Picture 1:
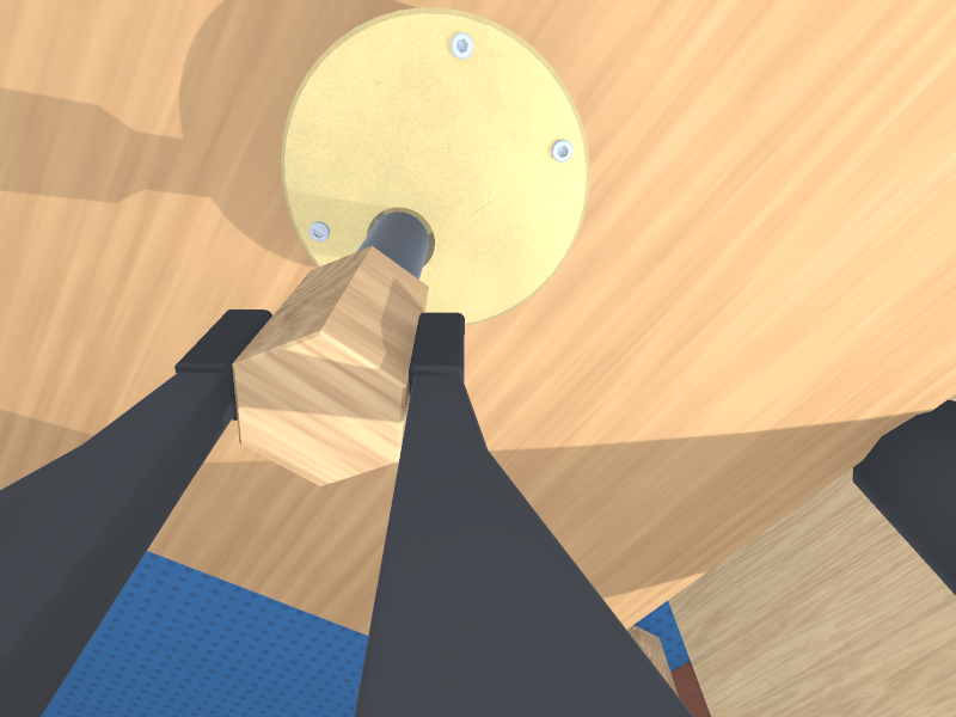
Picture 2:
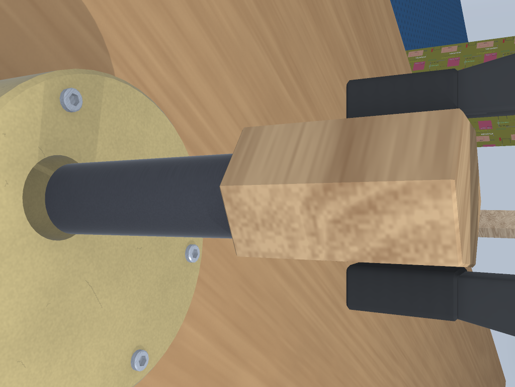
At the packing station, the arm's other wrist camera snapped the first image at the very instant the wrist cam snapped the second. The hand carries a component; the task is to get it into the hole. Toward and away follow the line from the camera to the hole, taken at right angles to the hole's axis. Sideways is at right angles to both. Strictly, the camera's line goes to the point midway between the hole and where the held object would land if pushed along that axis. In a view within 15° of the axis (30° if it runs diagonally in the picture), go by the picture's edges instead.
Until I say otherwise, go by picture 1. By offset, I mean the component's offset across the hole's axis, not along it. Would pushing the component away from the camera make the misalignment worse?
No

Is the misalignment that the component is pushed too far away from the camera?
No

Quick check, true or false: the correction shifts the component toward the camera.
False
